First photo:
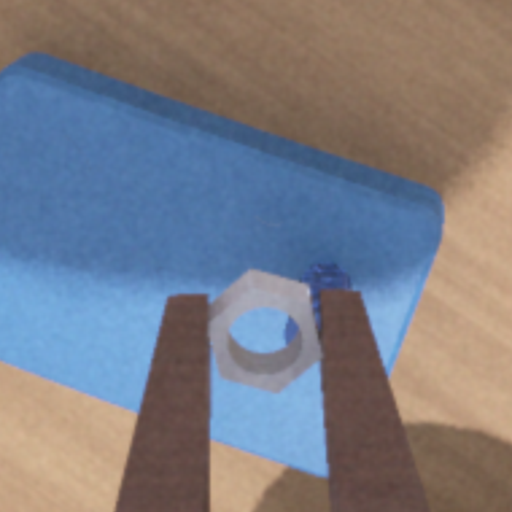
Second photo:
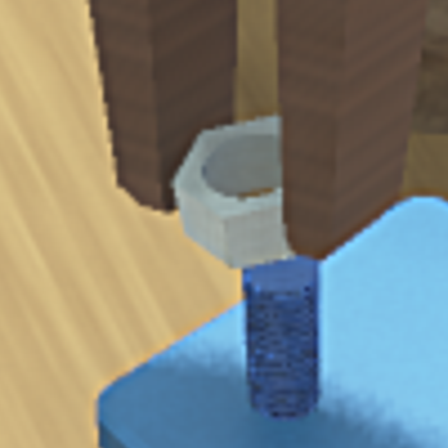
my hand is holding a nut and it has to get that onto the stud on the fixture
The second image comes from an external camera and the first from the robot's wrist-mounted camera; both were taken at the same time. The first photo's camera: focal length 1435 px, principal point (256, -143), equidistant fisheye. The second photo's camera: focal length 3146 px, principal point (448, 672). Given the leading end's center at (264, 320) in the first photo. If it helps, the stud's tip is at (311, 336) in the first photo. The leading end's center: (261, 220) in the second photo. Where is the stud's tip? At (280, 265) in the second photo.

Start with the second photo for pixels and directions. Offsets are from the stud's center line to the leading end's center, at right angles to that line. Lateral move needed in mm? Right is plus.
1.3 mm

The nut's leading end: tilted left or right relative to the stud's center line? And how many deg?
right, 7 degrees

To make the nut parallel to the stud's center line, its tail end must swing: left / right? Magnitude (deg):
right, 7 degrees

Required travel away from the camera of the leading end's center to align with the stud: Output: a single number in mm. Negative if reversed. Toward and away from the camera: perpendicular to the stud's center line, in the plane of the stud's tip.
7.5

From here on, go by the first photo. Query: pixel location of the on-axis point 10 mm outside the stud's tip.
(300, 376)

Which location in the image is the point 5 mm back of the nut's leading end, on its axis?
(264, 341)

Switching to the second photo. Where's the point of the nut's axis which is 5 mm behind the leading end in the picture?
(250, 166)

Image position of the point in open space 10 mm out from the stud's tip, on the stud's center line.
(277, 170)

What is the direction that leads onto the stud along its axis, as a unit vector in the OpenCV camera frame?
[-0.02, 0.58, 0.81]

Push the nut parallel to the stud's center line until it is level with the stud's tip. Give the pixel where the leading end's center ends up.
(266, 340)

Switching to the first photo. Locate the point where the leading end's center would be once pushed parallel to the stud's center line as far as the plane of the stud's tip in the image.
(281, 273)
